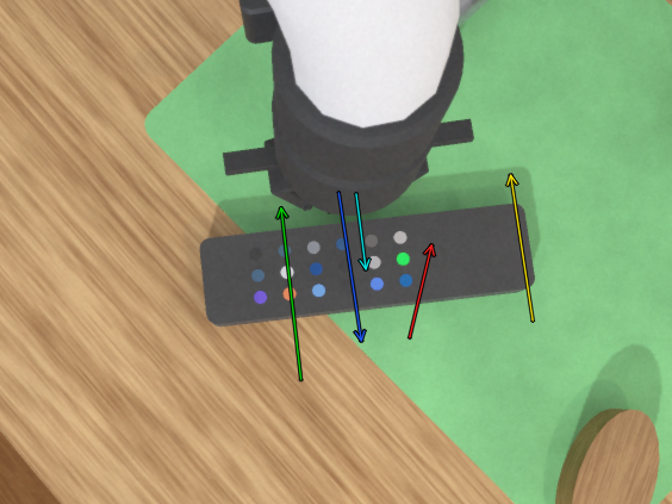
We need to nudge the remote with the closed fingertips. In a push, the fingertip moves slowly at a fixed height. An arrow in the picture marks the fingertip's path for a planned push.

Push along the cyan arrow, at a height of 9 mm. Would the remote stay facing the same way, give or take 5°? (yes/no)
yes
